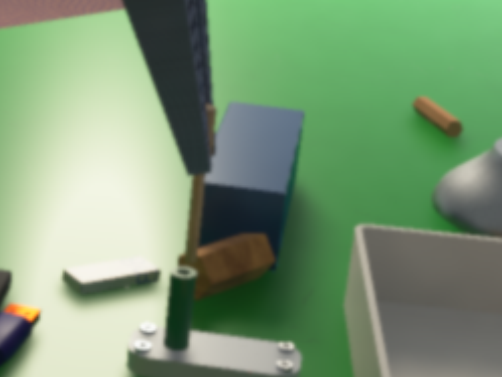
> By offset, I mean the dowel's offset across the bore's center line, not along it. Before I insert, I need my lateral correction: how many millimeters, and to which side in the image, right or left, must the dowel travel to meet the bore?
2 mm, left
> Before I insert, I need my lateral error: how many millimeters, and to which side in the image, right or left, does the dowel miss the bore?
2 mm, right
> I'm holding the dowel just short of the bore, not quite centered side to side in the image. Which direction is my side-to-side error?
Rightward.
